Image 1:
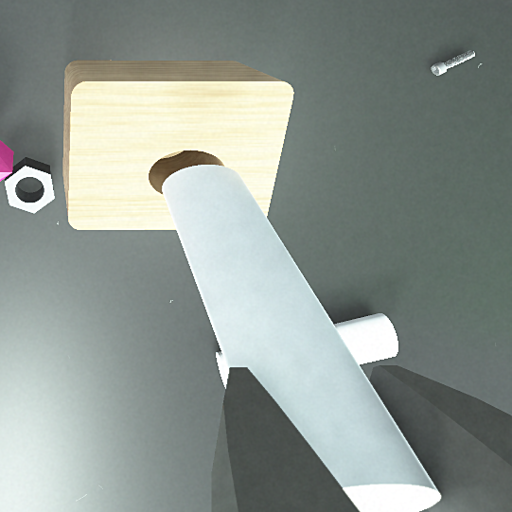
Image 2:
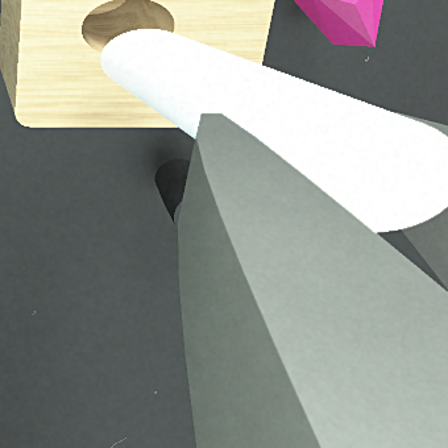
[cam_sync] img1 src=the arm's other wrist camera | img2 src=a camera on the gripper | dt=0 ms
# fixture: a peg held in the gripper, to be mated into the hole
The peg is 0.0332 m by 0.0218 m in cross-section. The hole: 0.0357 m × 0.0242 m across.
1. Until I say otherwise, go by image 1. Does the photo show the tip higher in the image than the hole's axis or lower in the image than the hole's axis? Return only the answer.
higher
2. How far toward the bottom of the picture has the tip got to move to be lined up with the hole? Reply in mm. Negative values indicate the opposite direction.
4.2
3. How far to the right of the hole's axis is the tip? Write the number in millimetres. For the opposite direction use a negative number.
-0.6
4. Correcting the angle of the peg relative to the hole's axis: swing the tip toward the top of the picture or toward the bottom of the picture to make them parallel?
down
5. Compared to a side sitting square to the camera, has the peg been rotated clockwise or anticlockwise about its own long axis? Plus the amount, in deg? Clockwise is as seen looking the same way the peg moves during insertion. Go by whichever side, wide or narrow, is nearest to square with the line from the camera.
clockwise, 31°
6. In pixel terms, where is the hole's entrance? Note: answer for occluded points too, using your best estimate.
(187, 175)
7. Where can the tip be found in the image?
(202, 186)
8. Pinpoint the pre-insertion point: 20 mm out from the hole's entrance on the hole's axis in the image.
(201, 194)
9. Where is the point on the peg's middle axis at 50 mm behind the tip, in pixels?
(249, 281)
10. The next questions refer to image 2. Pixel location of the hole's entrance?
(128, 27)
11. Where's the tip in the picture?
(147, 59)
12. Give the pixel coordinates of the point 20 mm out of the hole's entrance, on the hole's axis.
(146, 47)
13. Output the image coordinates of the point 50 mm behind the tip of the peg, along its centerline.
(213, 93)
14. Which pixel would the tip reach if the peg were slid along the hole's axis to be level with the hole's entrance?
(128, 37)
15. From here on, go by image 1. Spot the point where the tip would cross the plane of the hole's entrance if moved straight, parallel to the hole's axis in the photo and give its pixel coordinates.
(186, 166)
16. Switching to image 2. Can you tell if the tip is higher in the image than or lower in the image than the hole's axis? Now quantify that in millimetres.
lower, 4.1 mm
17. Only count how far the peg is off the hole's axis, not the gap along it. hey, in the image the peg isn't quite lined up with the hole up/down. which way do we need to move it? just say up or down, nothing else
up
